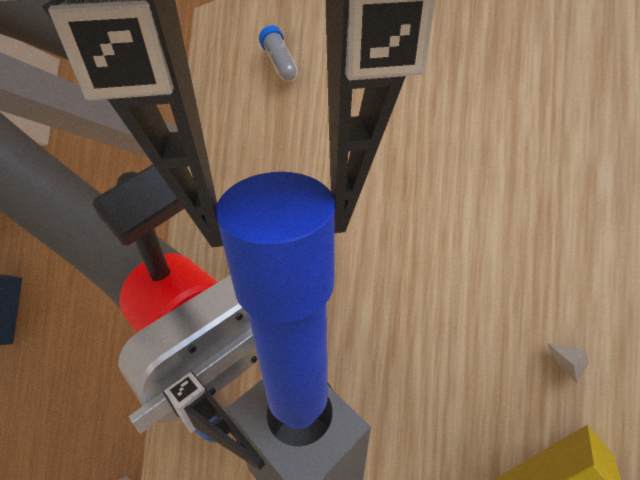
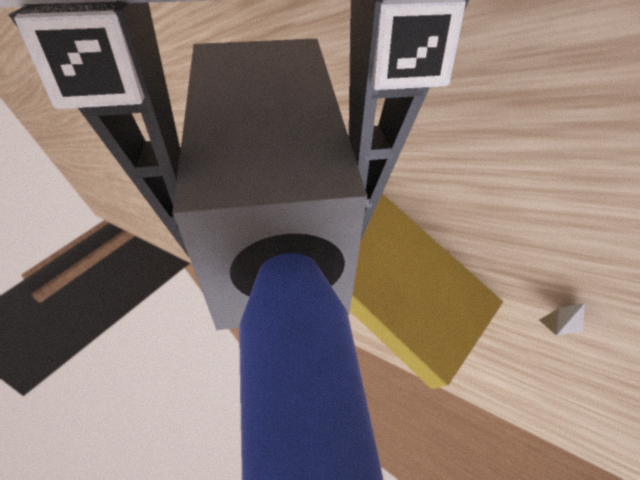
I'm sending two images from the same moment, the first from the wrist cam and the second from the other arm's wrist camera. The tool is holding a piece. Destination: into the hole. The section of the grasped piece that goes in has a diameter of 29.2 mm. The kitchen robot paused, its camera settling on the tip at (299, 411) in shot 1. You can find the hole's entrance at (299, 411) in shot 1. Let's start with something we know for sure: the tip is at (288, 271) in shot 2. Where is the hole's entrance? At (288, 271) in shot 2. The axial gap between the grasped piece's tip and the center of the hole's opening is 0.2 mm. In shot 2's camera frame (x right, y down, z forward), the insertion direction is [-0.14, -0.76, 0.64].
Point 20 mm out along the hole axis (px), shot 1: (297, 392)
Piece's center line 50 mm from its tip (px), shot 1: (293, 358)
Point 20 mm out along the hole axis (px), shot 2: (295, 332)
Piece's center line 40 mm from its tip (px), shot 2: (304, 411)
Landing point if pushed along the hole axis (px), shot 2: (288, 271)
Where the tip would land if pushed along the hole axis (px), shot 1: (299, 411)
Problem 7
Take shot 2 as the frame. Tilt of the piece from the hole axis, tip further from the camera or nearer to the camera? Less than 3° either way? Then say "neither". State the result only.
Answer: neither
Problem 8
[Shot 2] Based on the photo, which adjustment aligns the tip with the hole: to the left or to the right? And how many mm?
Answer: 0 mm
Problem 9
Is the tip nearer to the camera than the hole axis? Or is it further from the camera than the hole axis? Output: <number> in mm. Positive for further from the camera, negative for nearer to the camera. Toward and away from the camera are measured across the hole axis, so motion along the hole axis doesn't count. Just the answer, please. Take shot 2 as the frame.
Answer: 0
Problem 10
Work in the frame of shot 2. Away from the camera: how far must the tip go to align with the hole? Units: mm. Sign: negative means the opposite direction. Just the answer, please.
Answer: 0
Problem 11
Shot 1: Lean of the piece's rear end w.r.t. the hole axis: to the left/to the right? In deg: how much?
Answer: 0°
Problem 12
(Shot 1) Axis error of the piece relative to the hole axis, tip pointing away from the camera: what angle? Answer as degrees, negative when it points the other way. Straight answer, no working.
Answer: 0
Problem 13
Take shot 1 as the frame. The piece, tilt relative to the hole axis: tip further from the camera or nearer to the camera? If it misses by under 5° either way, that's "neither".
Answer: neither
